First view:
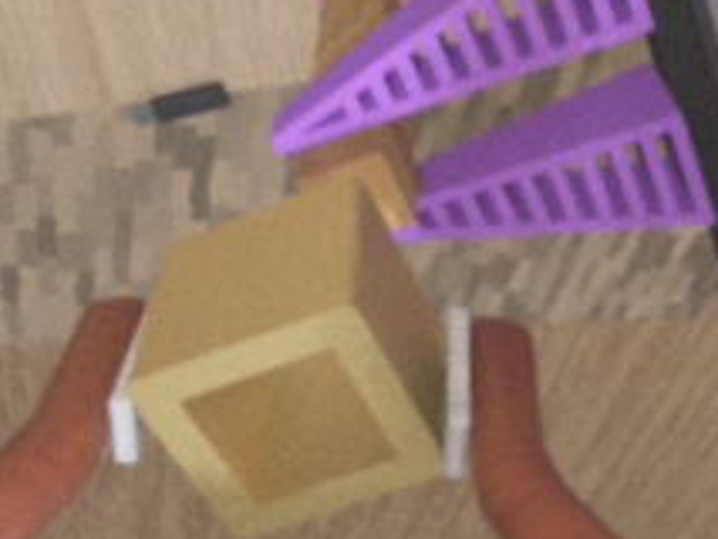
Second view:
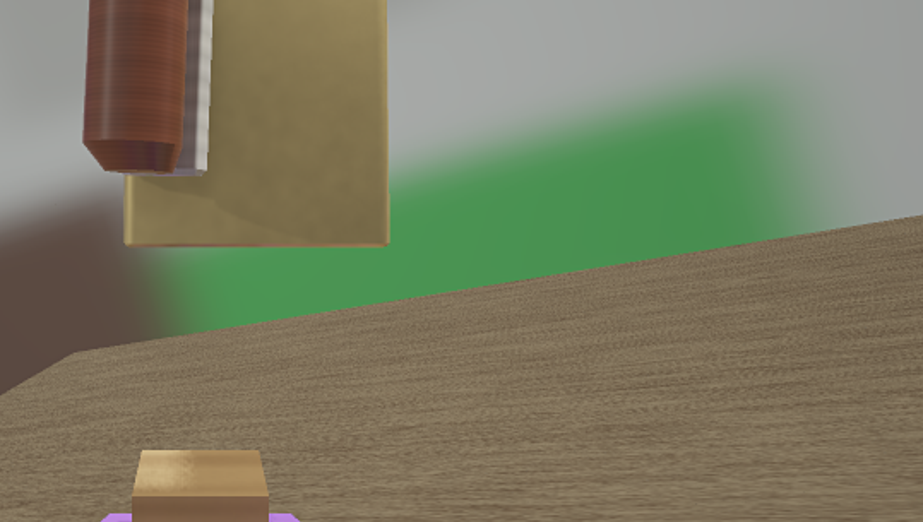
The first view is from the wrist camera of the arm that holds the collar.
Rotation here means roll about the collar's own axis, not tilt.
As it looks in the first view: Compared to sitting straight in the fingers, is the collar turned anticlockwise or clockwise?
Anticlockwise
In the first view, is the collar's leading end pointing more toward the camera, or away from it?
Away
